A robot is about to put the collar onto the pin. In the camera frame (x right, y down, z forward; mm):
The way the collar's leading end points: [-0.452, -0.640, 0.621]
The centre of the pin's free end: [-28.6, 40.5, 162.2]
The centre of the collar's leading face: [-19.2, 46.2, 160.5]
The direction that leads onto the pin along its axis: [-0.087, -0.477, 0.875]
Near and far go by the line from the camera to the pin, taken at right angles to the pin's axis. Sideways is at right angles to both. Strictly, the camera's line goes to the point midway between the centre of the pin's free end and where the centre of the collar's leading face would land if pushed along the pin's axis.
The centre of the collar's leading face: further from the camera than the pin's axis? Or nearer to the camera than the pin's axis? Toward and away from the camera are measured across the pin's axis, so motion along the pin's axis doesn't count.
Further
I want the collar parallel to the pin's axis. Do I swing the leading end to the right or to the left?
Right
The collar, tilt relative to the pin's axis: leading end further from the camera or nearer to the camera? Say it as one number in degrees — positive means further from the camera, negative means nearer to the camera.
-14
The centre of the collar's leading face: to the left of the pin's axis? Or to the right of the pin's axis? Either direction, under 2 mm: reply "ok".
Right
